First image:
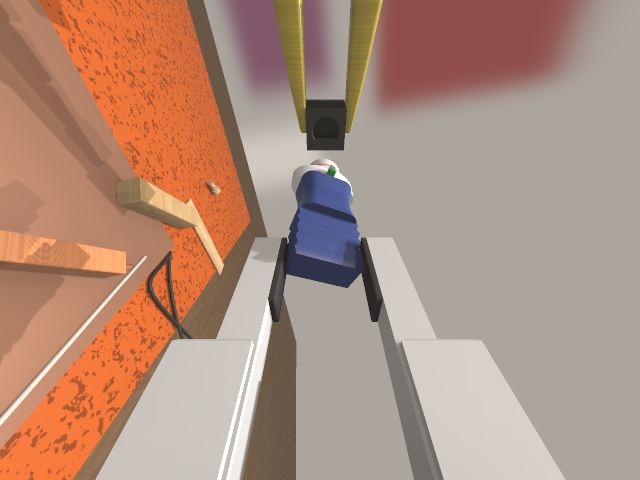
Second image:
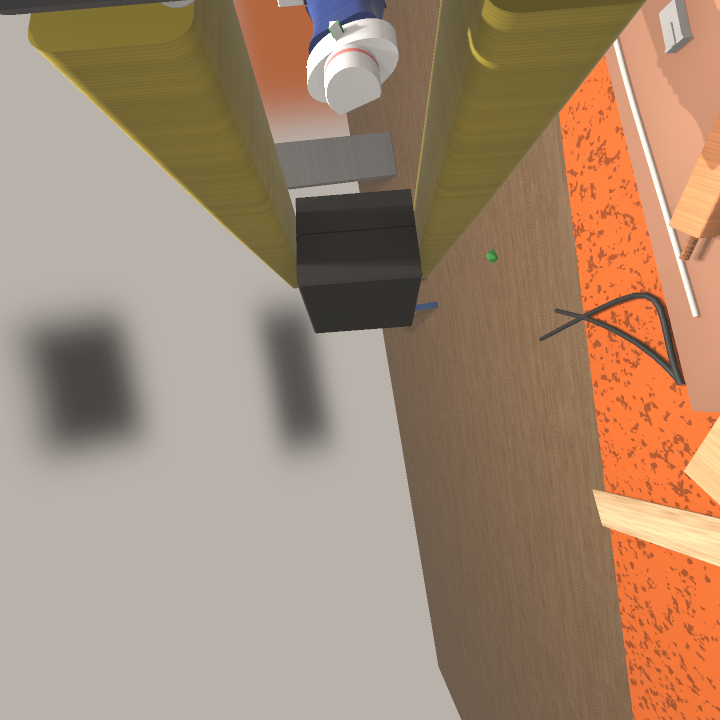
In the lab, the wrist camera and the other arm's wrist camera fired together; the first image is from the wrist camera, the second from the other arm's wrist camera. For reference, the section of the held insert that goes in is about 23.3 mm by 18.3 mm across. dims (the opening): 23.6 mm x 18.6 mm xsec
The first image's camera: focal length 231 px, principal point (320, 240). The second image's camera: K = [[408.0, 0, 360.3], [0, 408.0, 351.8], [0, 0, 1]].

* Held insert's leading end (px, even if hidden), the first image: (322, 173)
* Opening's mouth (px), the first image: (325, 131)
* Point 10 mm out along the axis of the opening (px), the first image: (325, 135)
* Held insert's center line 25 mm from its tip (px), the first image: (323, 194)
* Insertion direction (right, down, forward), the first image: [0.00, -0.72, 0.70]
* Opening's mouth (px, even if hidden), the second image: (355, 229)
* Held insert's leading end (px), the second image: (353, 93)
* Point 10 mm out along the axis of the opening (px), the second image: (354, 205)
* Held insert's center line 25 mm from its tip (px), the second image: (350, 52)
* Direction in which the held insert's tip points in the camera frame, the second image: [0.07, 0.94, -0.35]
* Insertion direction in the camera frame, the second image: [0.07, 0.94, -0.35]
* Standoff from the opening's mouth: 68.4 mm
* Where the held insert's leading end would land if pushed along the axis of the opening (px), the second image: (365, 233)
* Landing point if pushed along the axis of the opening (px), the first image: (322, 134)
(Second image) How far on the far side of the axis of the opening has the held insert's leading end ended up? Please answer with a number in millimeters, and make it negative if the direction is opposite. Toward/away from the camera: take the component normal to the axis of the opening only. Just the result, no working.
2.8
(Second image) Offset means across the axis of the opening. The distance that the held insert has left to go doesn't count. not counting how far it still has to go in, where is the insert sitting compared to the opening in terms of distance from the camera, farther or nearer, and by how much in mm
farther, 2.8 mm
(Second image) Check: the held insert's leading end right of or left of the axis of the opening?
Right
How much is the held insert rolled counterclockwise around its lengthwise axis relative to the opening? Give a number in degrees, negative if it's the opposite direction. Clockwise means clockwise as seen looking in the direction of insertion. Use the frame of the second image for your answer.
-22
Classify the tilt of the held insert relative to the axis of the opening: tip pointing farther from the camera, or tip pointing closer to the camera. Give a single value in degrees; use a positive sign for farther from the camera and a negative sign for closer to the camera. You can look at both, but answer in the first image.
0
